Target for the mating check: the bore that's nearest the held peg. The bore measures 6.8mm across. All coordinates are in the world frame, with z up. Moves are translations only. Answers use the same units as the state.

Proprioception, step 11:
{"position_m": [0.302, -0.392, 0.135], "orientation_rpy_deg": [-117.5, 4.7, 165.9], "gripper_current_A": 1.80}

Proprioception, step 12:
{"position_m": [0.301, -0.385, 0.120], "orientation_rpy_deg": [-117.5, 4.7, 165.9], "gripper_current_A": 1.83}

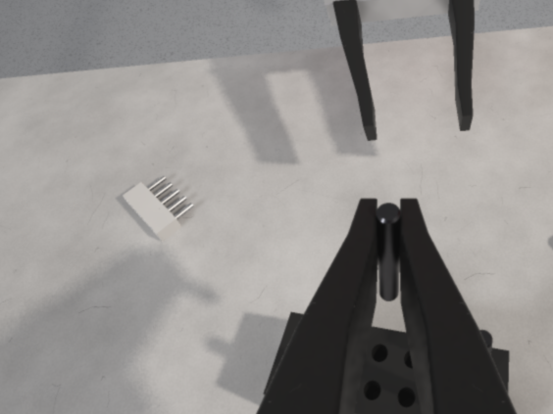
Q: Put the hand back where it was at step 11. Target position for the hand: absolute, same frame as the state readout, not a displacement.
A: [0.302, -0.392, 0.135]

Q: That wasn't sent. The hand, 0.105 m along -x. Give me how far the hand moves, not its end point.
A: [-0.105, 0.000, 0.000]
